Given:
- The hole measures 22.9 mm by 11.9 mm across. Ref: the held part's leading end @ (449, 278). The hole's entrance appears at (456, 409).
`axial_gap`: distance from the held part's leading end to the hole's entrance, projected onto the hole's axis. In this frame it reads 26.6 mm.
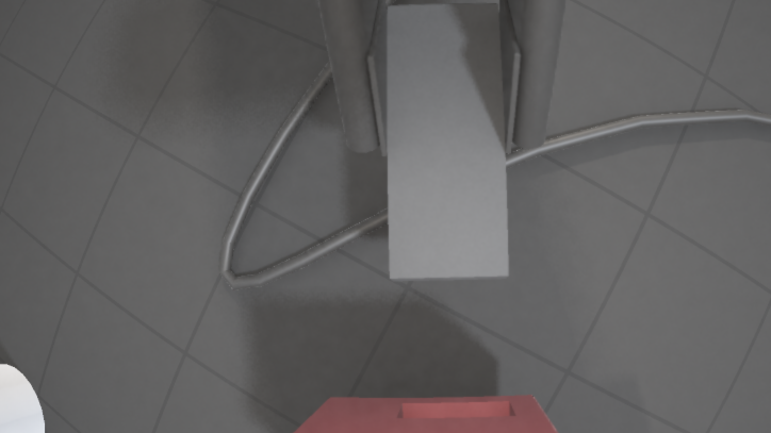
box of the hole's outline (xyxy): [396, 401, 516, 418]
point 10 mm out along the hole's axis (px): (455, 361)
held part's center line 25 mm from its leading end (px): (446, 152)
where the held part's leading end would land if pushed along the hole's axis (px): (451, 409)
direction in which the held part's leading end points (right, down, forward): [0.02, 1.00, 0.03]
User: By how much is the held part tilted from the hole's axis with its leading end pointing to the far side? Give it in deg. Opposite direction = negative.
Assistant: 3
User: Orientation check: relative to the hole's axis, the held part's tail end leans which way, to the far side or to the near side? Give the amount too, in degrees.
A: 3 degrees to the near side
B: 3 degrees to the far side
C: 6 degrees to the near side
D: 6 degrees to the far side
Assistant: A
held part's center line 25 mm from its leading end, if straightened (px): (446, 154)
